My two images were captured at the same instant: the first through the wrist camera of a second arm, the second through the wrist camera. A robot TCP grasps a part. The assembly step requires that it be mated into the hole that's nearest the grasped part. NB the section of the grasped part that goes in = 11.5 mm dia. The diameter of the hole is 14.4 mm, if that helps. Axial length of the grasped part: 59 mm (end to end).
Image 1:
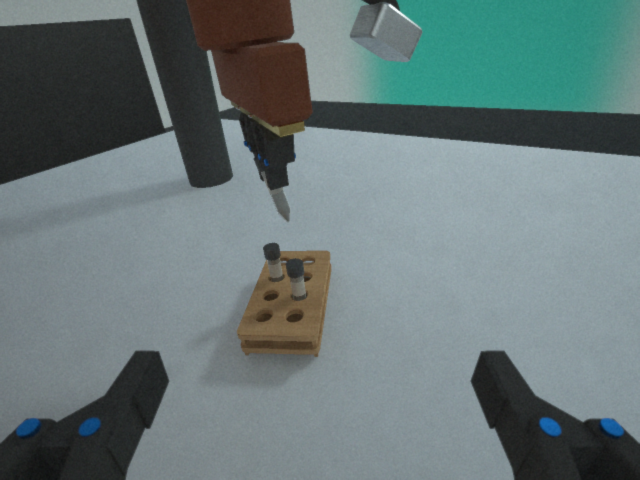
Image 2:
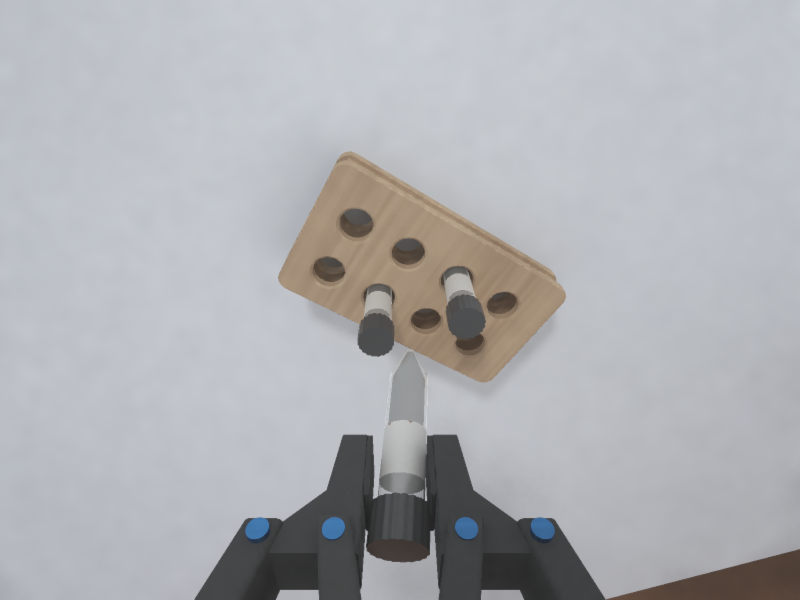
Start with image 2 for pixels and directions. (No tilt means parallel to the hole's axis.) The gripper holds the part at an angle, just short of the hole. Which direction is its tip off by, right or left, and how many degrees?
Right, 4 degrees

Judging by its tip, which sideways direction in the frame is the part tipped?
Right

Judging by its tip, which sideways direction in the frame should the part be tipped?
Left

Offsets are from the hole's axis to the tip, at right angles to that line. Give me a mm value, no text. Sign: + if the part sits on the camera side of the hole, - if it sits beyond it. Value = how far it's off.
-6.0

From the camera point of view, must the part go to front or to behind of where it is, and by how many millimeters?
To front, 6.0 mm

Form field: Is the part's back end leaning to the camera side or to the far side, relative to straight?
The back end leans 11° to the far side.
